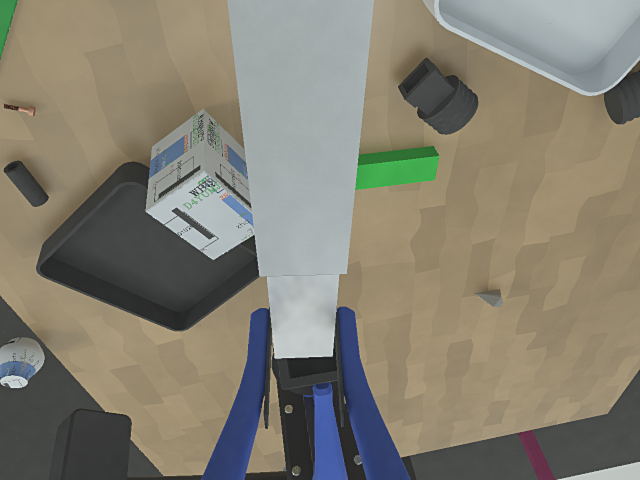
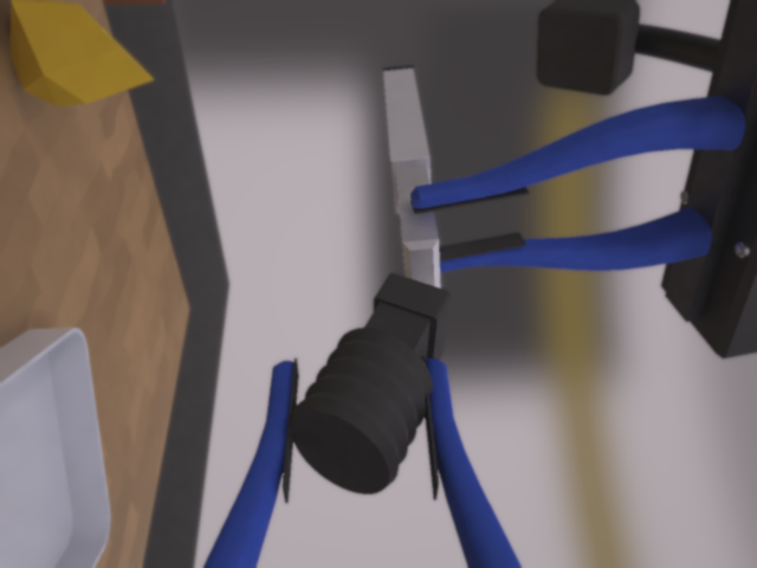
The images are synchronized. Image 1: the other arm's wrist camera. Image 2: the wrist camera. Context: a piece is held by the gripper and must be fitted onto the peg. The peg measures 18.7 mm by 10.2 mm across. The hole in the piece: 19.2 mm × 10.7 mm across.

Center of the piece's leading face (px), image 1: x=314, y=358
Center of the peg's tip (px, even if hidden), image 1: x=303, y=346
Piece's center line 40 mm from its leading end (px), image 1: x=315, y=360
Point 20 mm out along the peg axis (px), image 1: x=303, y=373
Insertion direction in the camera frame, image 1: [0.02, -0.65, -0.76]
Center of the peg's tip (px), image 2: x=422, y=270
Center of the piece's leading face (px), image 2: x=417, y=314
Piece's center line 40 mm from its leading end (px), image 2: x=353, y=429
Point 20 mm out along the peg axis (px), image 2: x=428, y=316
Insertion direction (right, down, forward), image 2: [-0.02, -0.64, 0.77]
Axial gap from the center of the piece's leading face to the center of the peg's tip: 14 mm
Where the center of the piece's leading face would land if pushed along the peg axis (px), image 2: x=414, y=281
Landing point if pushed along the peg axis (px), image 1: x=314, y=338
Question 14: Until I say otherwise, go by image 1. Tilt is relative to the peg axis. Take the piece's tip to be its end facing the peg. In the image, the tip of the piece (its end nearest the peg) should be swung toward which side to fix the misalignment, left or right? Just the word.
right
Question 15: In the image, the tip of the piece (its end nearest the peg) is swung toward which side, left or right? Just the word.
left
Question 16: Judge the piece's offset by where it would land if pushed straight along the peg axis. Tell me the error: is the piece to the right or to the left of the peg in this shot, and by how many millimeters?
To the right, 4 millimeters
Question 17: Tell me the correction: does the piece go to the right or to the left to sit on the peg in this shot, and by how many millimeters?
To the left, 4 millimeters
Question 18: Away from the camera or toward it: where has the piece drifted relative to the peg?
Away from it
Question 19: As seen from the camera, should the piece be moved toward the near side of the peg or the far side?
near
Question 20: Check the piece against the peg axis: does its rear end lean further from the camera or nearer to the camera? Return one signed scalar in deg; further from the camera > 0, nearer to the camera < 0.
27
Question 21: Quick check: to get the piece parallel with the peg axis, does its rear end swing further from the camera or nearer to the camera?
Nearer
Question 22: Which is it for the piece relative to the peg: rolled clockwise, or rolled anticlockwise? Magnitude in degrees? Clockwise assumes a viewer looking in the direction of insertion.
Clockwise, 7°
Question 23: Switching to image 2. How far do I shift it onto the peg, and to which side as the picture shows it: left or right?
3 mm to the right
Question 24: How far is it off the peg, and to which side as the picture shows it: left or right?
3 mm to the left
